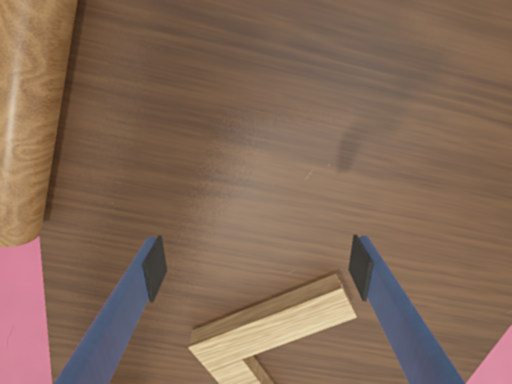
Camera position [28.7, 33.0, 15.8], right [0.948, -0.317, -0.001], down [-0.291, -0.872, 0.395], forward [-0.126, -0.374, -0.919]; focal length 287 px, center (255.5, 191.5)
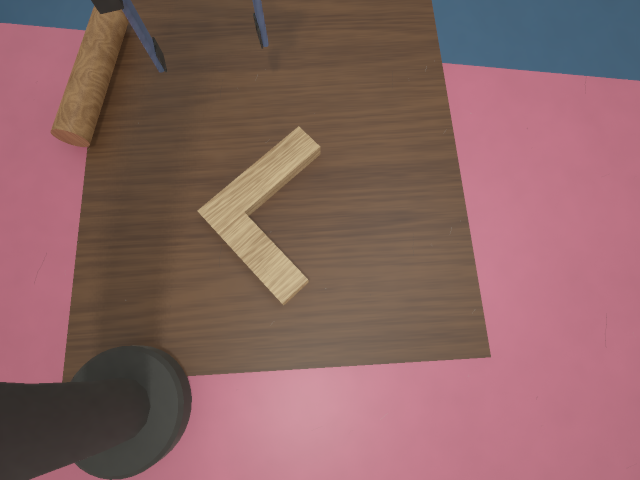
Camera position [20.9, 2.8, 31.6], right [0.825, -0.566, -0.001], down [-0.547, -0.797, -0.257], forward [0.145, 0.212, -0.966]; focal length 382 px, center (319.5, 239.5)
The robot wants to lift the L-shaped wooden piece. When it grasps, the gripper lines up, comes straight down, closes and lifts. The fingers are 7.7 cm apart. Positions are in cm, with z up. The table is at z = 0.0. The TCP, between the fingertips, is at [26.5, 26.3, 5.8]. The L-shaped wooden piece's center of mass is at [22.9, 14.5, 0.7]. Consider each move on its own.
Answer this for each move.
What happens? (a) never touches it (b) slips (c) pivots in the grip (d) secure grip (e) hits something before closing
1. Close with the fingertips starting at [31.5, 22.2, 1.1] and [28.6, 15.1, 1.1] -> b
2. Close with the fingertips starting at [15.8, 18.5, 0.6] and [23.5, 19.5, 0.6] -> a
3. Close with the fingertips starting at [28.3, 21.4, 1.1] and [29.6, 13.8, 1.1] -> d
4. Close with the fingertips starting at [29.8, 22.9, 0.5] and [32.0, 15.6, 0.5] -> a
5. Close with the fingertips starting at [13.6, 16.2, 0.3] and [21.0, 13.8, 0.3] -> e
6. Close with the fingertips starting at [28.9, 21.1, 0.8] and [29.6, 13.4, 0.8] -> d
